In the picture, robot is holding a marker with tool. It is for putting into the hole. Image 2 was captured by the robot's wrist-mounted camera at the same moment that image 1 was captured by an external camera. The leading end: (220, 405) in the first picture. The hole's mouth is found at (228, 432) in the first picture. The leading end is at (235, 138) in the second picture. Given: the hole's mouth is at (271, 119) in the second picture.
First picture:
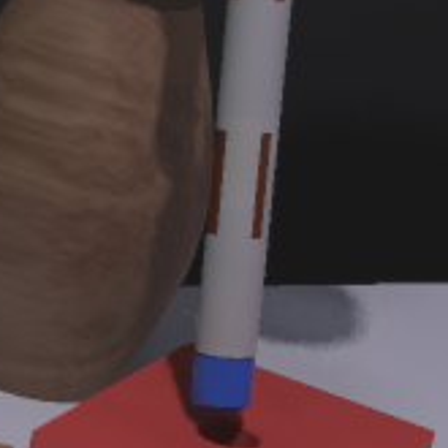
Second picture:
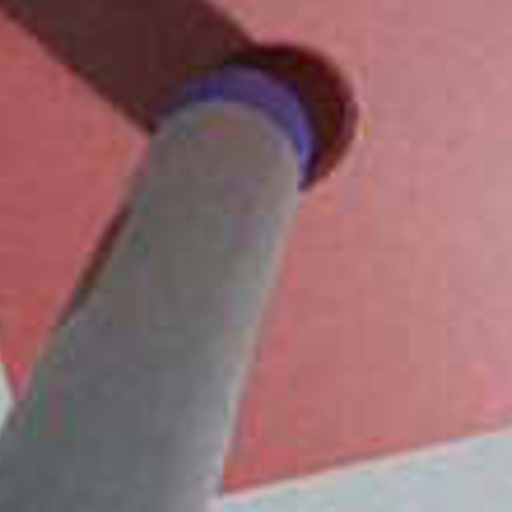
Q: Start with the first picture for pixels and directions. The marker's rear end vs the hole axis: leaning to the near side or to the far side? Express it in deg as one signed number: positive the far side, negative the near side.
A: 11.2
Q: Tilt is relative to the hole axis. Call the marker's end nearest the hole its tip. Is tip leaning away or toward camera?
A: toward
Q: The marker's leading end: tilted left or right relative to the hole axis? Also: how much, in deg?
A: right, 7.6°
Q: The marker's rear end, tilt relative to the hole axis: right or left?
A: left
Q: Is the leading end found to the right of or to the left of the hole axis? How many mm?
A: left, 4 mm
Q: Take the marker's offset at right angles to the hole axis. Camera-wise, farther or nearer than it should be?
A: Farther
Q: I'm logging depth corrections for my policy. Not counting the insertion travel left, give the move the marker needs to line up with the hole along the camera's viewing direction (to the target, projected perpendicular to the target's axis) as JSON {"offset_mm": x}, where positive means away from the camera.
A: {"offset_mm": -3}
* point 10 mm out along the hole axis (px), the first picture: (236, 399)
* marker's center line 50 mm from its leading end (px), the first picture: (238, 221)
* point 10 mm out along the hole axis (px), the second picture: (283, 151)
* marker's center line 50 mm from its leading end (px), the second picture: (174, 292)
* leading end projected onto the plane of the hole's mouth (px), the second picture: (229, 118)
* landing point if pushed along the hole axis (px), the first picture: (215, 425)
